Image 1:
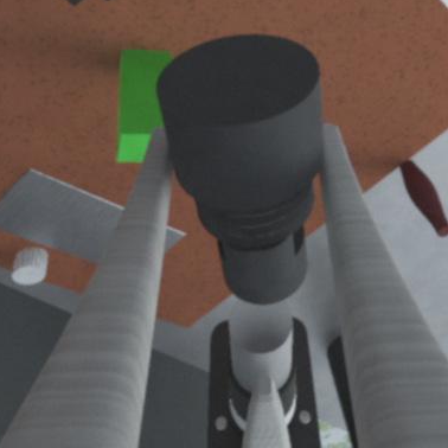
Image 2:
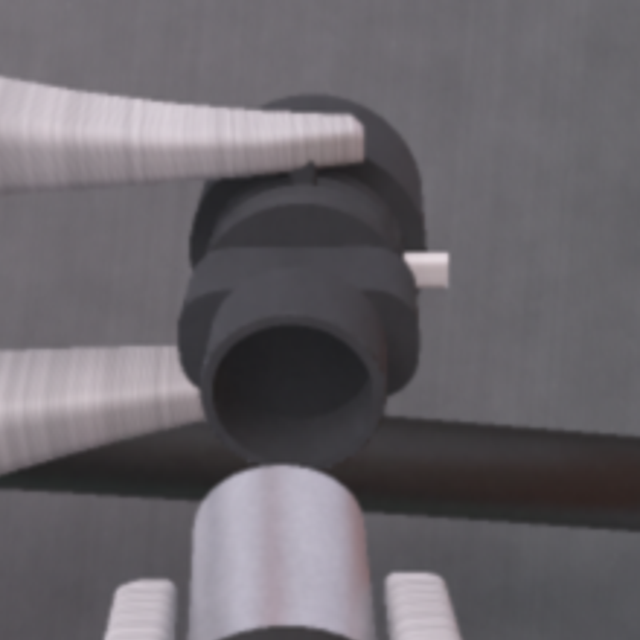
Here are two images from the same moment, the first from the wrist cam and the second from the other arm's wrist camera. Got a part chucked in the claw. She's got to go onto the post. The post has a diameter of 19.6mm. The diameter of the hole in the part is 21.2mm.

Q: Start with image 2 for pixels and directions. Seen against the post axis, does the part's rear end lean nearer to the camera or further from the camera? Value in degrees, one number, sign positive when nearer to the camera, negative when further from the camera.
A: -4.8
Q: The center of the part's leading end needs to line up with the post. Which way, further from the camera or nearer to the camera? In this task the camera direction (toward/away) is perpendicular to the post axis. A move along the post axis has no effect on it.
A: Further
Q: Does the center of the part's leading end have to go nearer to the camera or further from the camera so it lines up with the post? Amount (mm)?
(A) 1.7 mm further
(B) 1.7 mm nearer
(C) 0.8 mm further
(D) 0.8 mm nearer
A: A
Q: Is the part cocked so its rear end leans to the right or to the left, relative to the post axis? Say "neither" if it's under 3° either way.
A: Right
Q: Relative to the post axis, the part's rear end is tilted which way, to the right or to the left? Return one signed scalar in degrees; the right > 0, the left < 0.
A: 4.6
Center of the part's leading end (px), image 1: (265, 265)
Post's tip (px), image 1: (260, 320)
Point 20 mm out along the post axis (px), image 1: (259, 281)
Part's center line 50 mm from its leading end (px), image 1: (245, 128)
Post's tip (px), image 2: (279, 532)
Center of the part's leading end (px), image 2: (292, 395)
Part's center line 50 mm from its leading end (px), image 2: (309, 236)
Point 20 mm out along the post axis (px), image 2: (276, 425)
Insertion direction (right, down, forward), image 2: [0.03, 0.54, -0.84]
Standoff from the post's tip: 24.0 mm
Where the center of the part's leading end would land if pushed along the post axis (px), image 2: (298, 520)
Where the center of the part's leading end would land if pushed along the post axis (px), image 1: (265, 312)
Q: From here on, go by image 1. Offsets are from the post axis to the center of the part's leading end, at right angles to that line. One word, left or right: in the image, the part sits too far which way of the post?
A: right
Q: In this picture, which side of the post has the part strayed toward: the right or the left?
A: It has strayed toward the right.
